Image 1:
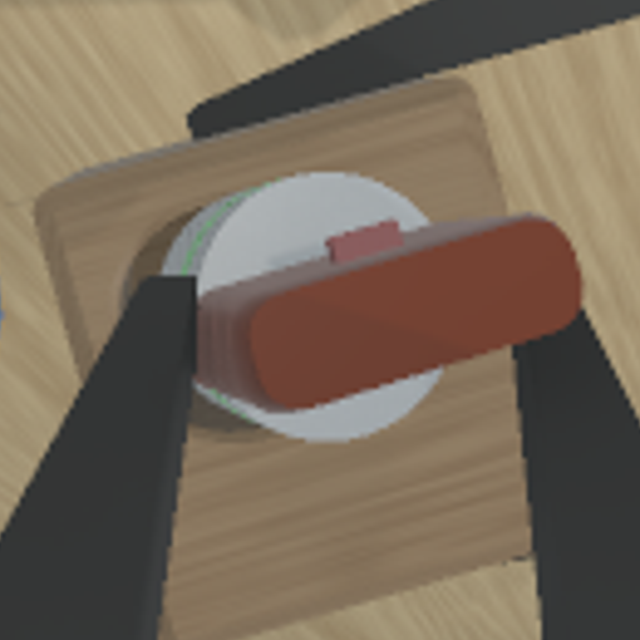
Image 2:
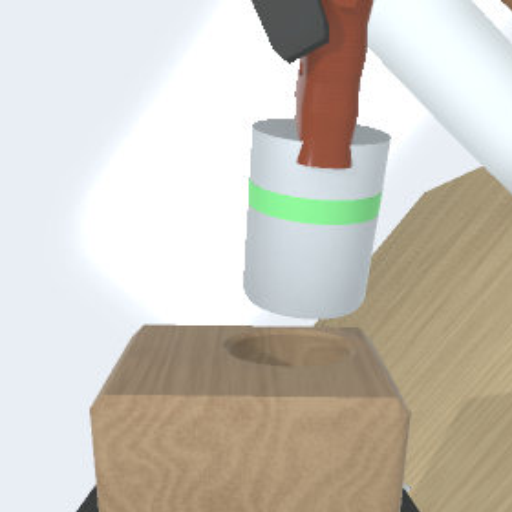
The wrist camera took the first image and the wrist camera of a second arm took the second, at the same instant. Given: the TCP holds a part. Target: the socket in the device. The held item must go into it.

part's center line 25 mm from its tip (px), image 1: [321, 305]
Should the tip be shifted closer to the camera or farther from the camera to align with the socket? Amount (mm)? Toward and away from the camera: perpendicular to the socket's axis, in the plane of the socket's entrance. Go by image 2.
3.9 mm farther
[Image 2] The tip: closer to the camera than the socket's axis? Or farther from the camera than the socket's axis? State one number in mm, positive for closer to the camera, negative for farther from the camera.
3.9
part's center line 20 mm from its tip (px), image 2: [315, 181]
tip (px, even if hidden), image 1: [270, 301]
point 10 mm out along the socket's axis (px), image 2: [291, 294]
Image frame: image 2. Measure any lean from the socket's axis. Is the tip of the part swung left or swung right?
It's swung left.
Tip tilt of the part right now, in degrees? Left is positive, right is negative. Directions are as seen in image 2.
+4°
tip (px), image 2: [303, 295]
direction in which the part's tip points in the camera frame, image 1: [-0.21, 0.07, 0.97]
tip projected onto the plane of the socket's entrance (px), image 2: [300, 352]
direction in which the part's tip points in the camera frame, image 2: [-0.07, 0.83, 0.55]
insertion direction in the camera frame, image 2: [-0.01, 0.91, 0.41]
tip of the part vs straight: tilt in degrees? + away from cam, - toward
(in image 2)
+9°
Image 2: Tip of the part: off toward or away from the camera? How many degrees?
Away, 9°
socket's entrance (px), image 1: [234, 318]
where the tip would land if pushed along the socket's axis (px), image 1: [267, 290]
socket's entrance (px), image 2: [289, 345]
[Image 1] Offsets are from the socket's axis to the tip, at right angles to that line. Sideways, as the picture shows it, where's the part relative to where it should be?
Too far right
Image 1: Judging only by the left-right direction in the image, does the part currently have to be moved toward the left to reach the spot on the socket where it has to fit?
Yes
